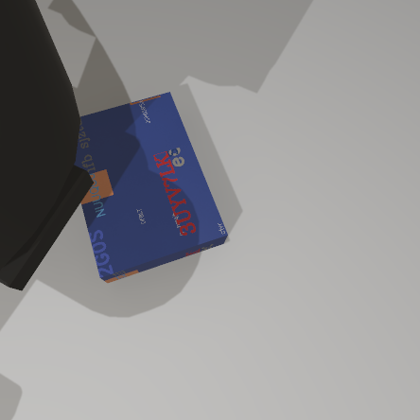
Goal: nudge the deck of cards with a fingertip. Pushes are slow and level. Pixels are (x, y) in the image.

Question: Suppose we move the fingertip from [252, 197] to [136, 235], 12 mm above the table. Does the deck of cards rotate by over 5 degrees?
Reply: Yes
